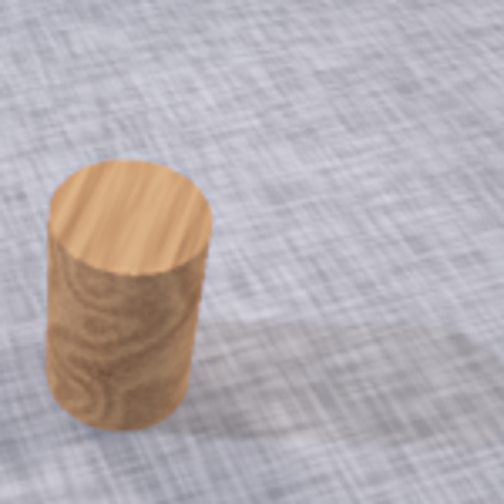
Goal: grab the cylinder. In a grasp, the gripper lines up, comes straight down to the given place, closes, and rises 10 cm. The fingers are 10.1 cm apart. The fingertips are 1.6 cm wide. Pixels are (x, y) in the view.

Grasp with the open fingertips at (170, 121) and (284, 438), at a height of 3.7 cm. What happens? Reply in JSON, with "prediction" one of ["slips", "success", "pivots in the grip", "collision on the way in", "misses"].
{"prediction": "slips"}
